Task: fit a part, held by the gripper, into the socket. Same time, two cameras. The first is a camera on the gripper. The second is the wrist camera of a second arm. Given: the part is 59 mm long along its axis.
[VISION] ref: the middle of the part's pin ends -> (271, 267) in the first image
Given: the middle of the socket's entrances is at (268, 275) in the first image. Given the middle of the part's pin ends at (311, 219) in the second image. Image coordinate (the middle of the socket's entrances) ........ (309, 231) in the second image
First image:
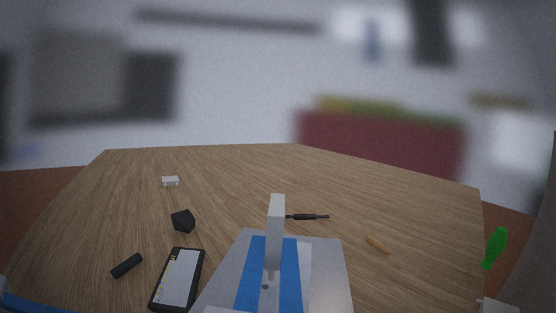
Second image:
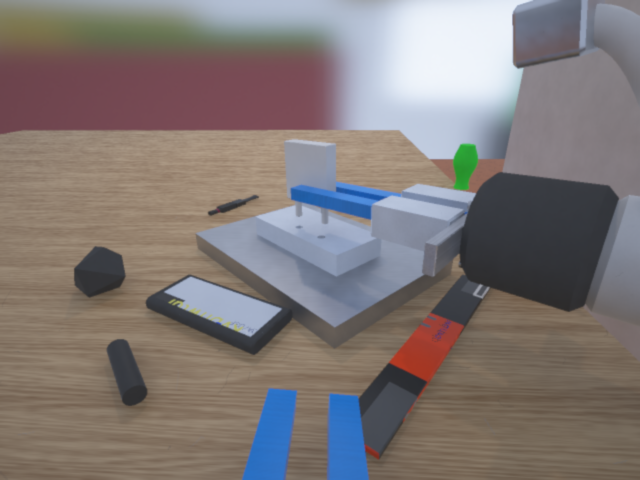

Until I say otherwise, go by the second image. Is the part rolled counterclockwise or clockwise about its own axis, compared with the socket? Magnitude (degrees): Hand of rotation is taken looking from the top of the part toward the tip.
7.5° counterclockwise
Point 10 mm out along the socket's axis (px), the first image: (269, 267)
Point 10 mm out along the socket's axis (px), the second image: (309, 220)
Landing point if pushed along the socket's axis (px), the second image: (311, 231)
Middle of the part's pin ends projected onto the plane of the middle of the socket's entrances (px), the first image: (271, 275)
